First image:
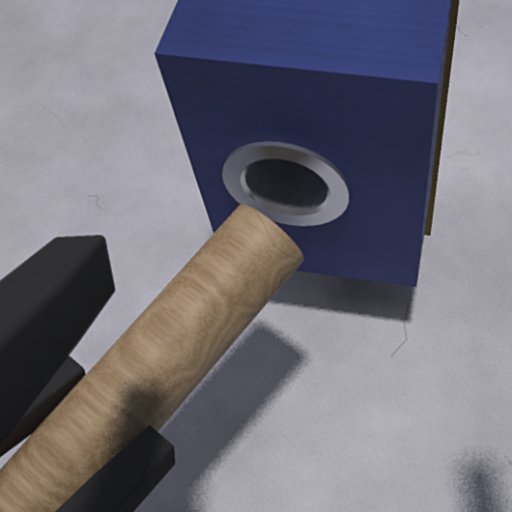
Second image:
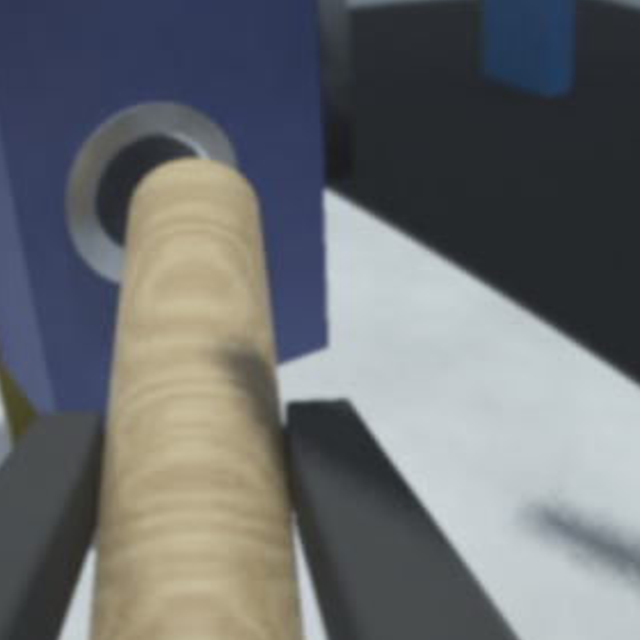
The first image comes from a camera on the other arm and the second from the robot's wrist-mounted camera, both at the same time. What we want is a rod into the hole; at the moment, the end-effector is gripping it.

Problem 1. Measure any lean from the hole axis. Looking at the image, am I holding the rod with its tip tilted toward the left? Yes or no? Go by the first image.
No
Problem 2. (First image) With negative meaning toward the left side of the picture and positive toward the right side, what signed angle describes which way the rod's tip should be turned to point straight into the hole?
-25°
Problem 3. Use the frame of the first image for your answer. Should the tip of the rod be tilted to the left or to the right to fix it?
The tip should be tilted to the left.
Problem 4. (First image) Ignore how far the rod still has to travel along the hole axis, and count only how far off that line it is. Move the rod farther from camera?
Yes
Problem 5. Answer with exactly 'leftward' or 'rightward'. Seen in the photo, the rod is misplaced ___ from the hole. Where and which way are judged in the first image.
leftward
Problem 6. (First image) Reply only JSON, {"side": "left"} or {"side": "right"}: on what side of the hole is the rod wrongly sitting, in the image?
{"side": "left"}
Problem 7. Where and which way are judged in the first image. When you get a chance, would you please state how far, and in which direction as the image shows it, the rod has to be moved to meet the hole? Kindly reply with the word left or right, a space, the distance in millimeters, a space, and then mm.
right 0.6 mm
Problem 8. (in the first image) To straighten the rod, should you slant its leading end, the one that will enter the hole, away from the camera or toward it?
away
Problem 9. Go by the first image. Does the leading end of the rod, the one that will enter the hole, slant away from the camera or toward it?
toward
